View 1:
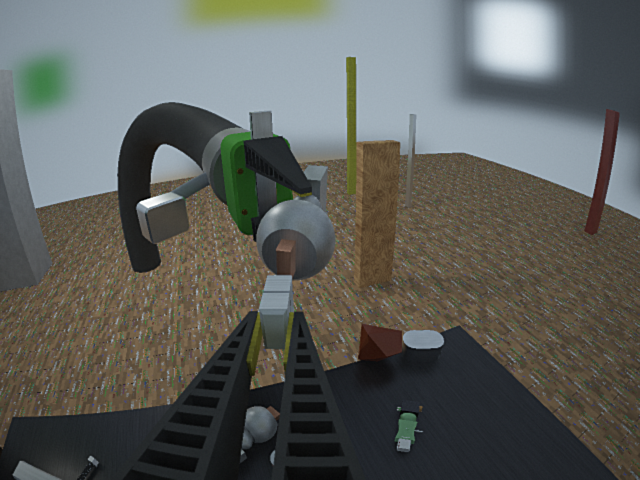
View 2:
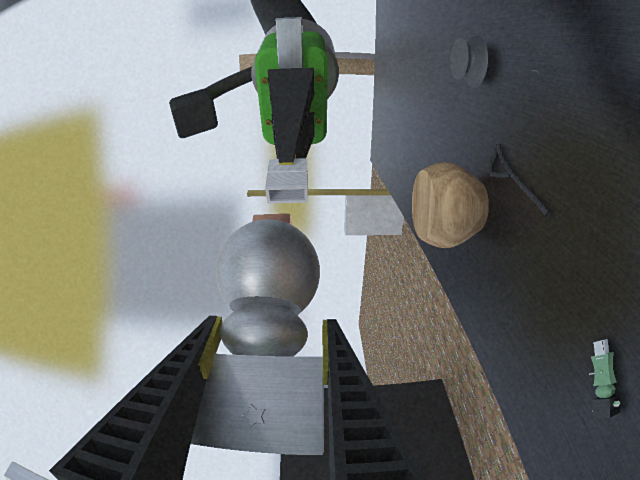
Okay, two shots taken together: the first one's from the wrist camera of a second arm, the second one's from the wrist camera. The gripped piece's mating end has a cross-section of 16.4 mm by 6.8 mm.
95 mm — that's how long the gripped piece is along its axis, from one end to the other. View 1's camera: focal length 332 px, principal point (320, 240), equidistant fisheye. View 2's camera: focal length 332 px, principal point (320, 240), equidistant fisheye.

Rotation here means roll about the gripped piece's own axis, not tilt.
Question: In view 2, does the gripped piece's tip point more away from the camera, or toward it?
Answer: away

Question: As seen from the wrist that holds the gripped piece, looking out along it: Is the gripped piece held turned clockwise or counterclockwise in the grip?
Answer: counterclockwise

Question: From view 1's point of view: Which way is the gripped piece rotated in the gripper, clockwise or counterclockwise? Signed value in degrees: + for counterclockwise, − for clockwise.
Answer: -3

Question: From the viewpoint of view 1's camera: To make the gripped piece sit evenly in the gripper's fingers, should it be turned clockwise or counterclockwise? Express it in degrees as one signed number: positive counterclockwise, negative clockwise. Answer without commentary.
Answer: 3
